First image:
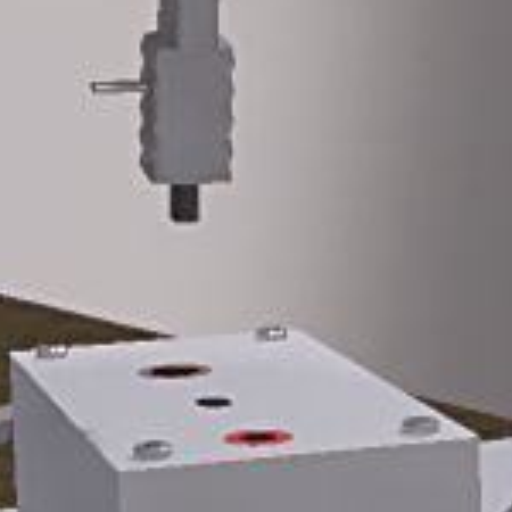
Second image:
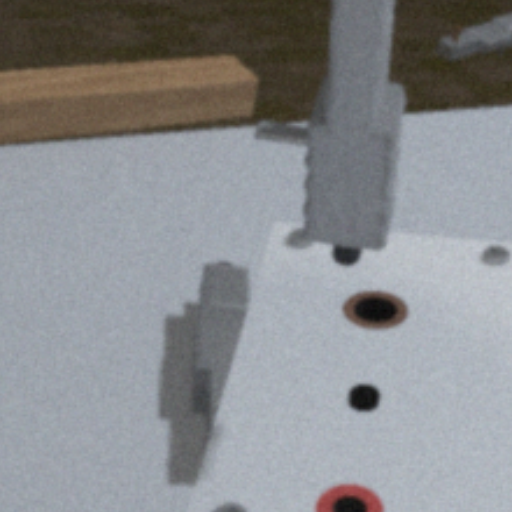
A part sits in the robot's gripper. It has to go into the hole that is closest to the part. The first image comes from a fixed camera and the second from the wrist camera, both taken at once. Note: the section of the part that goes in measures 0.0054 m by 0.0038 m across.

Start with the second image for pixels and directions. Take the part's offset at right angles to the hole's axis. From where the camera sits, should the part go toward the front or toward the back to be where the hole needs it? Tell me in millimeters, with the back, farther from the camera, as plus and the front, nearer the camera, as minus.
+1.5 mm

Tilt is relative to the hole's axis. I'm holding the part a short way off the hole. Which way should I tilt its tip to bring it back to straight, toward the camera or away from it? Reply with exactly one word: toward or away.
toward

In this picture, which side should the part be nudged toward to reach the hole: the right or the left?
It should be nudged toward the right.

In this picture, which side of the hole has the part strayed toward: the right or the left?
It has strayed toward the left.

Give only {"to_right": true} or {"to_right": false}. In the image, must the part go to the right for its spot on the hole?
{"to_right": true}
